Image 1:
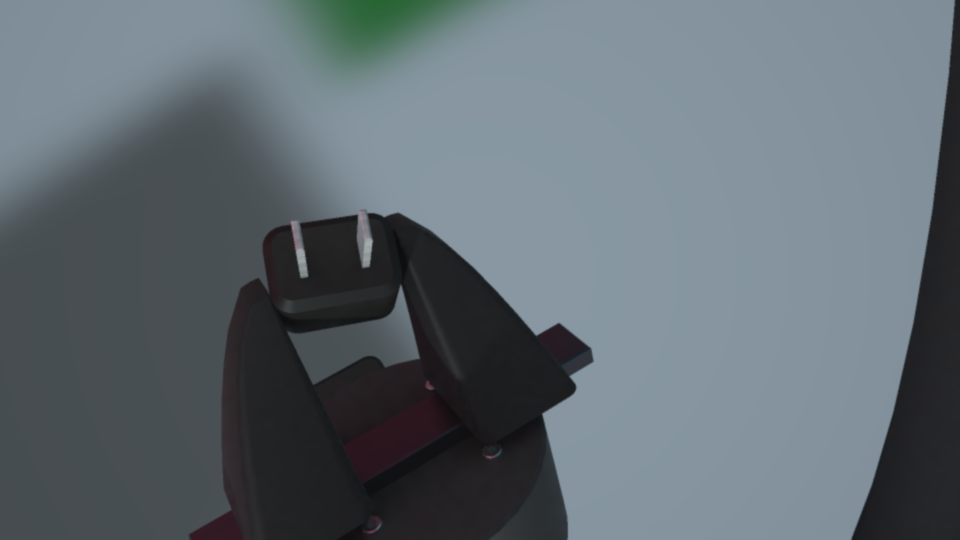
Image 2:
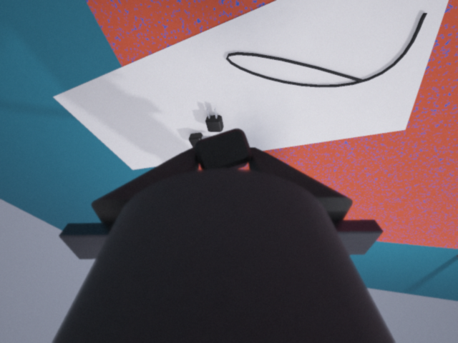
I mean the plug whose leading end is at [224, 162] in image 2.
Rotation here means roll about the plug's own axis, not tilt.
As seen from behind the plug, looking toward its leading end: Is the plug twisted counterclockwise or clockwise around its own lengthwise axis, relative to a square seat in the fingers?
Counterclockwise
